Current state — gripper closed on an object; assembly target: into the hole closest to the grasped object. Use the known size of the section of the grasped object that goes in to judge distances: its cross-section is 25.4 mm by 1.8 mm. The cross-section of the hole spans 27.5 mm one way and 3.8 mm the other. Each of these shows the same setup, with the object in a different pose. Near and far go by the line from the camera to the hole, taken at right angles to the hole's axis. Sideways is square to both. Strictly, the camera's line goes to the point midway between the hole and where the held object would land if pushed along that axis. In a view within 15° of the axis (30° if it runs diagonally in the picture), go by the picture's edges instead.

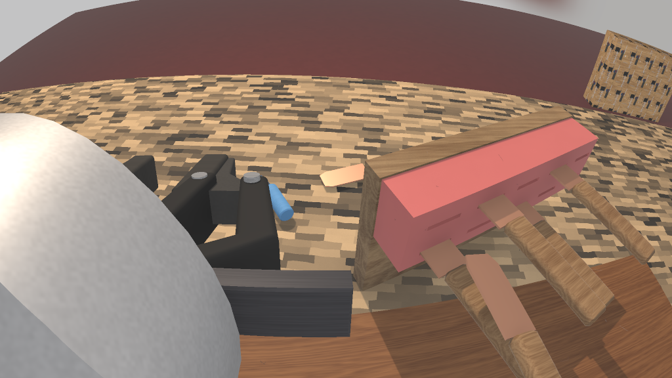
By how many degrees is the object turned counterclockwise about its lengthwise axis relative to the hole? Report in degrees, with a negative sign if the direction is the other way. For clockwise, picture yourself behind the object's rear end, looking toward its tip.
-18

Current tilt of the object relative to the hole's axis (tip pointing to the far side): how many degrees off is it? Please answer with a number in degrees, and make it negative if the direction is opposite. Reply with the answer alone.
7

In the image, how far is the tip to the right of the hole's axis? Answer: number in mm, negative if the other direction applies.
2
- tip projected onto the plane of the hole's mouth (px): [445, 218]
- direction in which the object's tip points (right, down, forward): [-0.25, -0.67, 0.70]

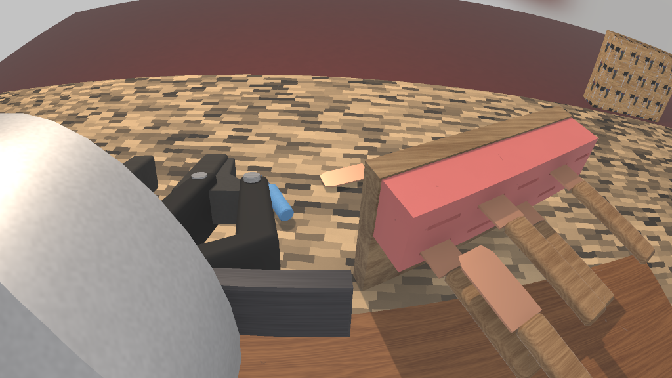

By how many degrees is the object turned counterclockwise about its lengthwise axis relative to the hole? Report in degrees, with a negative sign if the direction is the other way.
0

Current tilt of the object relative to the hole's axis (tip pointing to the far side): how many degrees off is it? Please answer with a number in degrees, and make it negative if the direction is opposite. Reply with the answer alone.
0

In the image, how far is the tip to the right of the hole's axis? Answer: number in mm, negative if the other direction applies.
0
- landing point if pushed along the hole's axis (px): [444, 221]
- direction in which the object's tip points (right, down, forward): [-0.43, -0.63, 0.64]

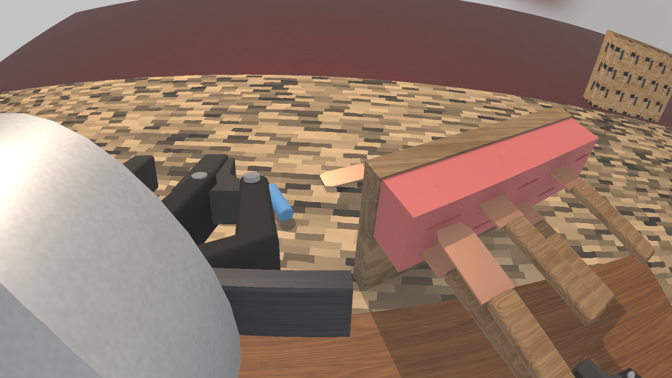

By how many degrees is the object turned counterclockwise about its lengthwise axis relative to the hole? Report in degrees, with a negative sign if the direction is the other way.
0

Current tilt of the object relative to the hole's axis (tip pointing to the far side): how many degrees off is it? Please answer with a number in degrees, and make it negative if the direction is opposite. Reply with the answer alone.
3

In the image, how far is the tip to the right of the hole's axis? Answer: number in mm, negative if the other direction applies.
0
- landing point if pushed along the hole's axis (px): [444, 222]
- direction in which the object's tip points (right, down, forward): [-0.37, -0.65, 0.67]

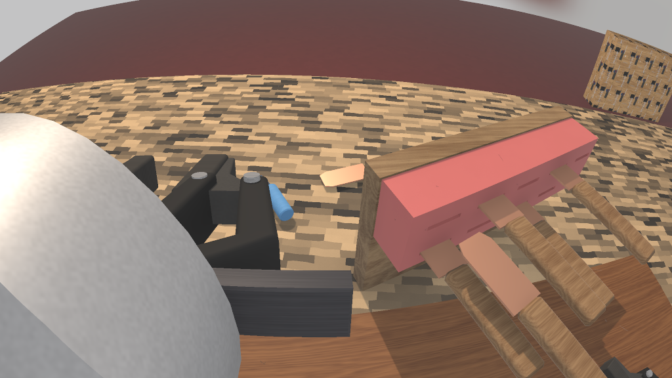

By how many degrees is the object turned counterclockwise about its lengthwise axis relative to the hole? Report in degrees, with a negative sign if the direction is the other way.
0

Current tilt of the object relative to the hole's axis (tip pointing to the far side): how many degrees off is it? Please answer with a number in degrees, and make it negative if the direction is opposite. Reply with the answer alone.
-5

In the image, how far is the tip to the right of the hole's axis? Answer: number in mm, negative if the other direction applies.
5
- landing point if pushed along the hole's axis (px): [452, 218]
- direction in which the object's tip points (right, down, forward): [-0.49, -0.65, 0.58]

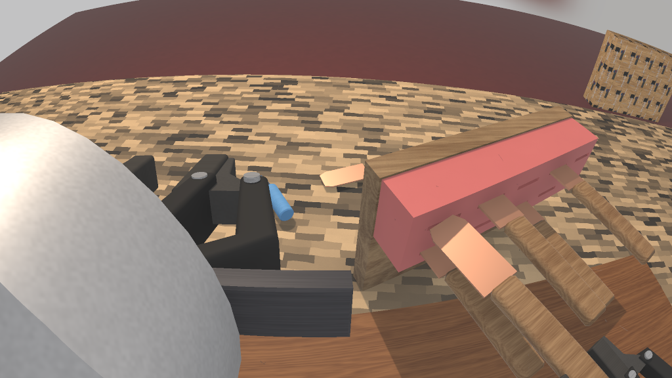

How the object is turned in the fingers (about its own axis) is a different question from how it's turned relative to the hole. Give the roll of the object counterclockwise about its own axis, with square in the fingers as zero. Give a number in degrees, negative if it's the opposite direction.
-1

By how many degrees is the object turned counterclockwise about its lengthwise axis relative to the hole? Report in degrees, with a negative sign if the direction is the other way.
13

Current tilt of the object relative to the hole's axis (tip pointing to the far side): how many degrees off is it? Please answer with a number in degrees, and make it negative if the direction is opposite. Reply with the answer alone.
1

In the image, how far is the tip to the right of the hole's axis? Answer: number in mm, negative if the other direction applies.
-2
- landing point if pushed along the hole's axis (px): [440, 221]
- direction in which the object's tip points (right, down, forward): [-0.46, -0.58, 0.67]

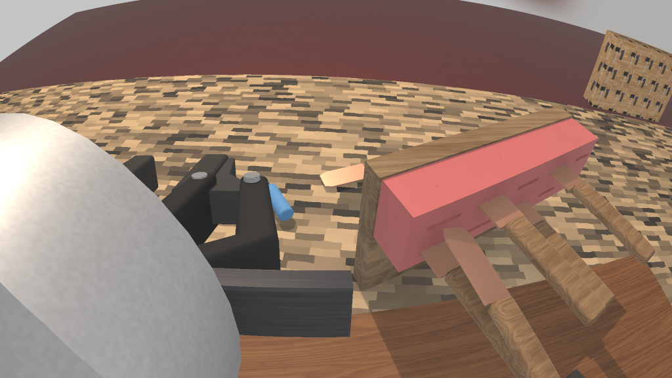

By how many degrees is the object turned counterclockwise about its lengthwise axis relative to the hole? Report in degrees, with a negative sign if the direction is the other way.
-21

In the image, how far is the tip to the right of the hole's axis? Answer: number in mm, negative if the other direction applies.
1
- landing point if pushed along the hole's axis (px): [446, 221]
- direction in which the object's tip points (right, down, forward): [-0.34, -0.70, 0.63]
